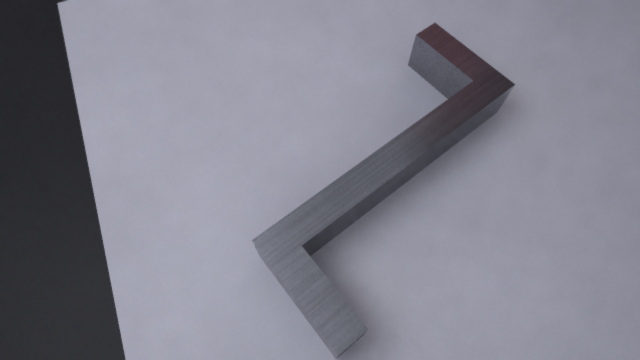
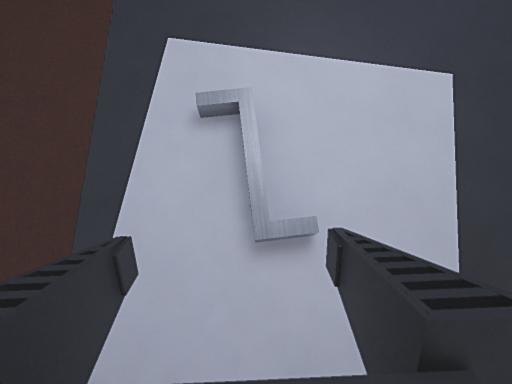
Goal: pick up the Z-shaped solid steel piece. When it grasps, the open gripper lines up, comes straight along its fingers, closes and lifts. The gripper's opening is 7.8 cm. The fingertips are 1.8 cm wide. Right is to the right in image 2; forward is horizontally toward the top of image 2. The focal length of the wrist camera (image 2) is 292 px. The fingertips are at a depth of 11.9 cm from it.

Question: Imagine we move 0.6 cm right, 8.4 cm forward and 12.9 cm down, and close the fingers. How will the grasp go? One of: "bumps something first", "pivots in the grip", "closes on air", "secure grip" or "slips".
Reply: secure grip
